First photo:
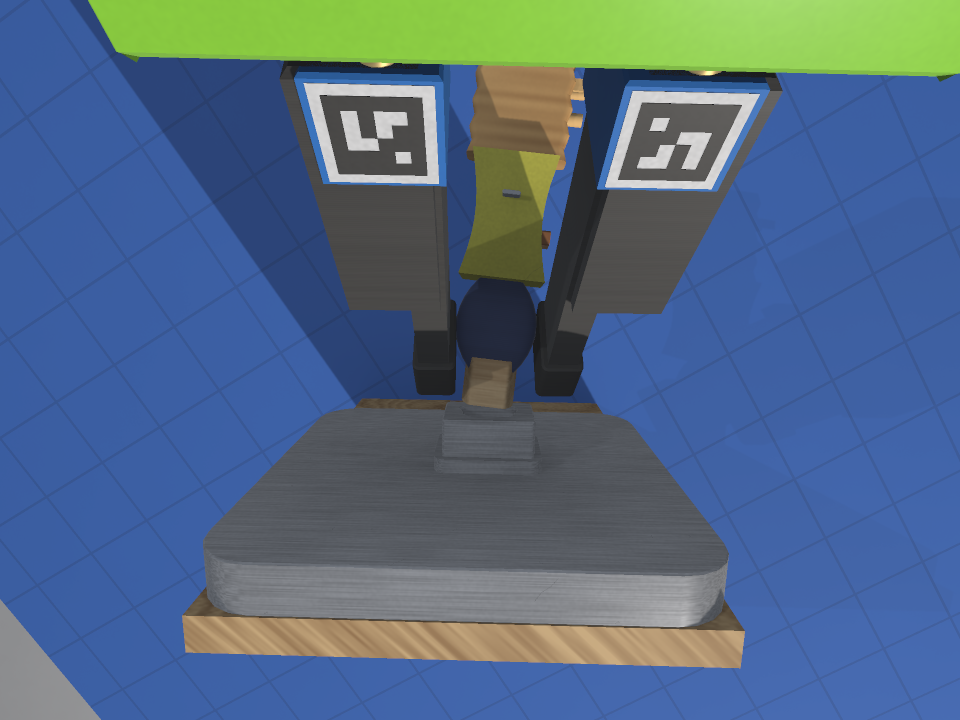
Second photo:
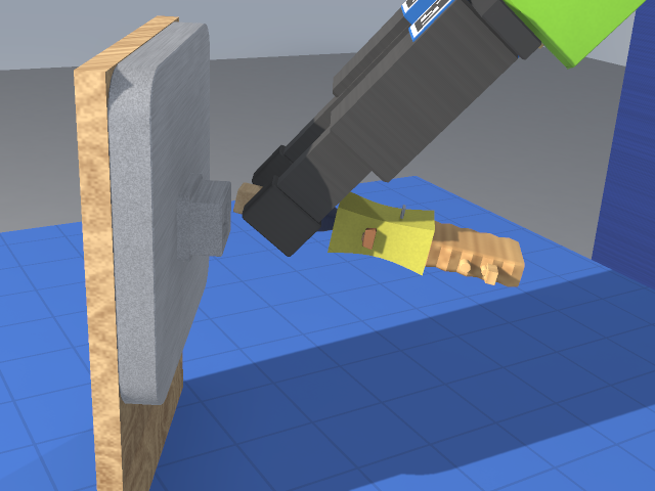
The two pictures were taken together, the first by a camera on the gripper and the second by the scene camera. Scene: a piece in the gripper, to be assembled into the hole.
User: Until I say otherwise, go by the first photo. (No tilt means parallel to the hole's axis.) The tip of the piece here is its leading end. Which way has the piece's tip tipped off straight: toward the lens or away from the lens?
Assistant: Toward the lens, by 9°.
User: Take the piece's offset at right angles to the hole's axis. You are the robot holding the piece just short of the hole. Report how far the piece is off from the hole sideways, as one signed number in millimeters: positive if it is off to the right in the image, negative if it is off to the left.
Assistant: -0.6 mm
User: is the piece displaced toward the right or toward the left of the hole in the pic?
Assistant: toward the left
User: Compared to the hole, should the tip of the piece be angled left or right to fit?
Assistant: Right.
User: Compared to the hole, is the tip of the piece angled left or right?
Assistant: Left.
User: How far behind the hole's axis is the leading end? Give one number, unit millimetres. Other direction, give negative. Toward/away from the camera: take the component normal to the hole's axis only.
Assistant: -7.5
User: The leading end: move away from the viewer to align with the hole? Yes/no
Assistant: yes
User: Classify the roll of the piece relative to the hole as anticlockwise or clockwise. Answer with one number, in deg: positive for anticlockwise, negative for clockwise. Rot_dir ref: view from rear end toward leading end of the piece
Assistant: -2
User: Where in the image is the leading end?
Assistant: [486, 405]
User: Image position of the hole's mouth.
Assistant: [488, 411]
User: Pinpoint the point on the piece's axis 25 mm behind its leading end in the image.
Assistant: [498, 307]
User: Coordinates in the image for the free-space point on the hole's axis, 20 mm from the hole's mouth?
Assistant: [490, 337]
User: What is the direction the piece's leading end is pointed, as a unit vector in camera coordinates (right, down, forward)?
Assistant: [-0.12, 0.99, 0.04]
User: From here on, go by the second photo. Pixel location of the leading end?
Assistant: [239, 196]
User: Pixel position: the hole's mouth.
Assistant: [226, 218]
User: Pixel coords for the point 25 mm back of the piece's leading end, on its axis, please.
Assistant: [315, 214]
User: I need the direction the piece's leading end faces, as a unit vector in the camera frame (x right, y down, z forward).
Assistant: [-0.97, -0.24, 0.03]
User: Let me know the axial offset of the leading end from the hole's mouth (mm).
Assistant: 3.8
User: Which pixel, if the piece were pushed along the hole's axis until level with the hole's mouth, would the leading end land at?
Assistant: [227, 195]
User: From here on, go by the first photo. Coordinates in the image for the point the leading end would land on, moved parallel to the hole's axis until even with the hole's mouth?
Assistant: [486, 419]
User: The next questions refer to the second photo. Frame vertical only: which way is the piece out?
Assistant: Toward the top
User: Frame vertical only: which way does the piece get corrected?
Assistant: Toward the bottom
